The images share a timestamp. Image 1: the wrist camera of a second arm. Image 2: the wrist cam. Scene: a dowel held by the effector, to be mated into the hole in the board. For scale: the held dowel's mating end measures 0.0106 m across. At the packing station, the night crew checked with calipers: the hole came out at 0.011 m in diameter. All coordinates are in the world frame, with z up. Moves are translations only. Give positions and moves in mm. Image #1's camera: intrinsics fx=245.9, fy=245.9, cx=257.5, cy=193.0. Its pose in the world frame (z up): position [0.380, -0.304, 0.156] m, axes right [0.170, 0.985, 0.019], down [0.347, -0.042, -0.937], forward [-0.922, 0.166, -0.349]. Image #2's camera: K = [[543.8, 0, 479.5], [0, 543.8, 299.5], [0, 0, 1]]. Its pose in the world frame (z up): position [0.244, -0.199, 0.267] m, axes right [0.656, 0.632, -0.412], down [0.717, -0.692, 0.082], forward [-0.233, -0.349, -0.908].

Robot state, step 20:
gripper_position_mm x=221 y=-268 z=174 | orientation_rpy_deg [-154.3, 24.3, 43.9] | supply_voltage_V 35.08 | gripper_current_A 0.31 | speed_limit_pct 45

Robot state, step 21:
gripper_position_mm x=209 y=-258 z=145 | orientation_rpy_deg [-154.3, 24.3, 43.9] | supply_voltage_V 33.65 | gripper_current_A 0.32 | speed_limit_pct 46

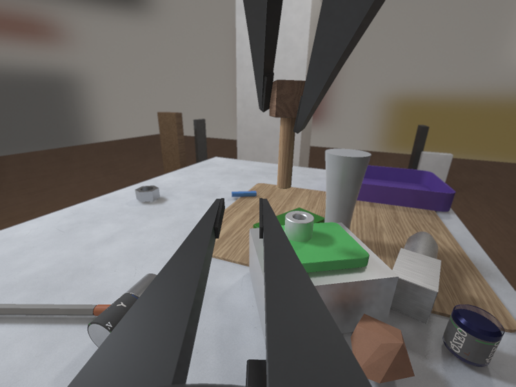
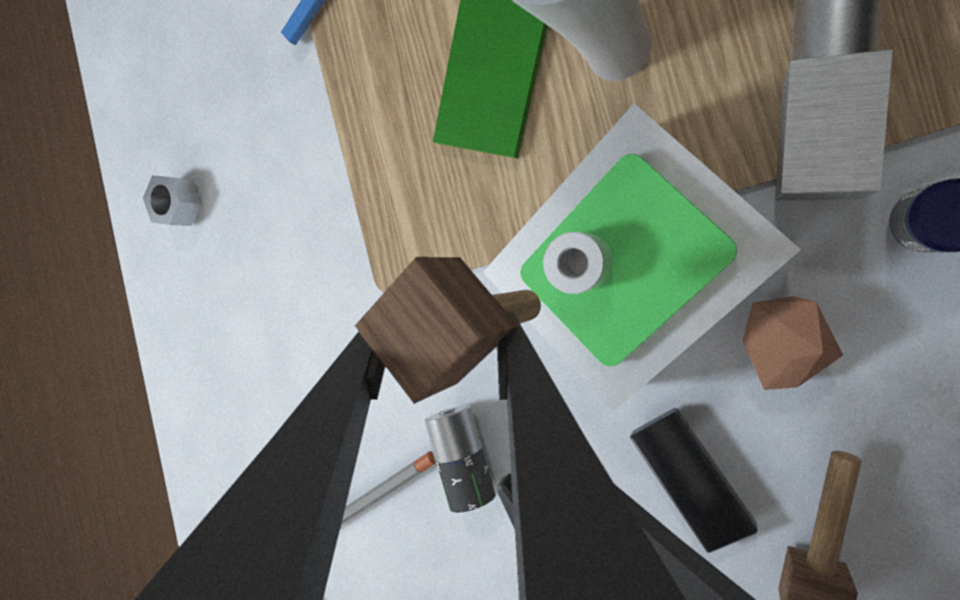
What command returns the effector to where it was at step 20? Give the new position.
x=221 y=-268 z=174
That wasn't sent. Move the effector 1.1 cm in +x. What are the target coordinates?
x=220 y=-258 z=145
